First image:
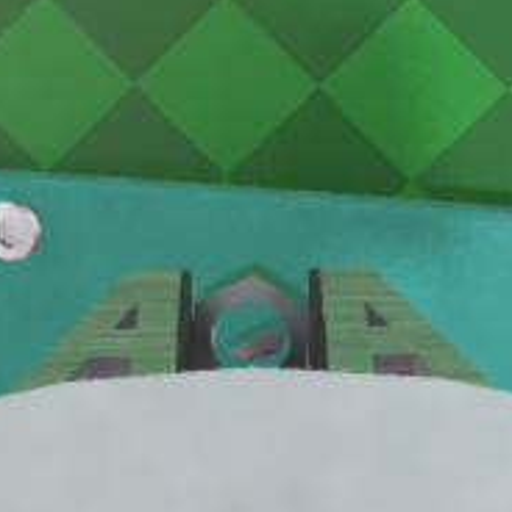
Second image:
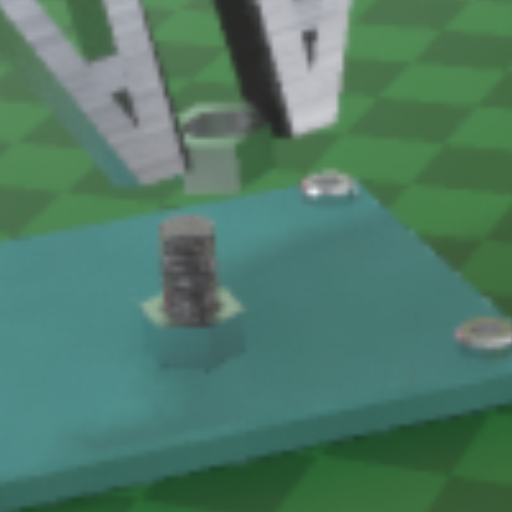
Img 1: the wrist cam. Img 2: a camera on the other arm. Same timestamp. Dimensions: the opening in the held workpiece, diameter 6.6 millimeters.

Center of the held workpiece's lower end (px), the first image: (252, 323)
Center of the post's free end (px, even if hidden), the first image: (260, 415)
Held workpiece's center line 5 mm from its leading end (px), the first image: (250, 339)
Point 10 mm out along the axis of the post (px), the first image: (249, 454)
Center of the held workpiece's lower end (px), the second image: (221, 171)
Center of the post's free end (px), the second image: (186, 225)
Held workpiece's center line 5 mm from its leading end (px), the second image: (215, 125)
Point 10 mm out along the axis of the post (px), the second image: (180, 136)
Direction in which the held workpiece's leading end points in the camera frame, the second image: [0.14, 0.89, 0.43]
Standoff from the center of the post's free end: 10.6 mm
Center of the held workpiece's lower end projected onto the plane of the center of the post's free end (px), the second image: (227, 267)
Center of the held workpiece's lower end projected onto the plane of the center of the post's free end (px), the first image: (264, 291)
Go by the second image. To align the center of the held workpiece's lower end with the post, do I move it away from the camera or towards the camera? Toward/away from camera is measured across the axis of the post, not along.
Away
